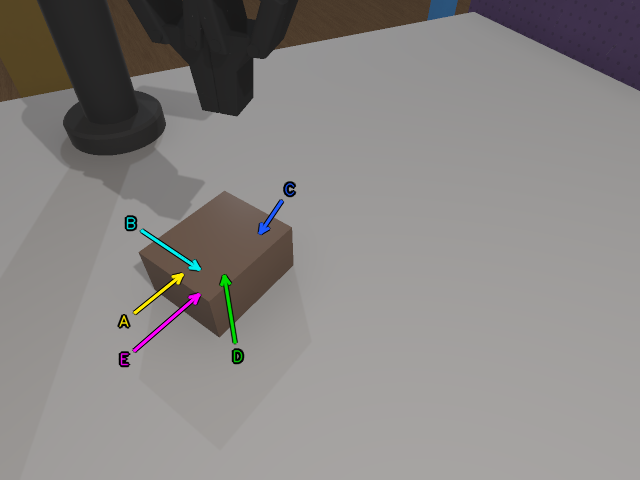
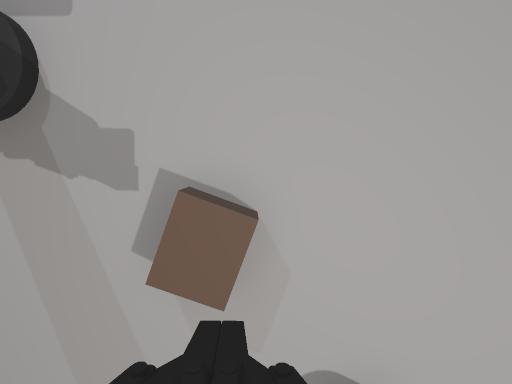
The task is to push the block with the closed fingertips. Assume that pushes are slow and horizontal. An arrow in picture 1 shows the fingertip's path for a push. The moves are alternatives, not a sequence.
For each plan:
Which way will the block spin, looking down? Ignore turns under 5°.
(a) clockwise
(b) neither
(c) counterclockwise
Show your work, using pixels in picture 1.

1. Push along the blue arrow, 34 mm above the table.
Center of mass: (222, 259)
Path: (281, 201) to (260, 232)
Looking along the push, its line passes 20 mm left of the center of mass.
Pushing on the left turns it clockwise.
Answer: a

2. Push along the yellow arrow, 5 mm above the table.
Center of mass: (222, 259)
Path: (135, 312) to (181, 274)
Looking along the push, its line passes 22 mm left of the center of mass.
Pushing on the left turns it clockwise.
Answer: a

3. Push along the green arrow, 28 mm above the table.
Center of mass: (222, 259)
Path: (235, 342) to (224, 276)
The line of the push goes through the center of mass.
The fingertip meets that side 38° from head-on, so it slides along it, and the force ends up left of the center of mass.
That turns it clockwise.
Answer: a
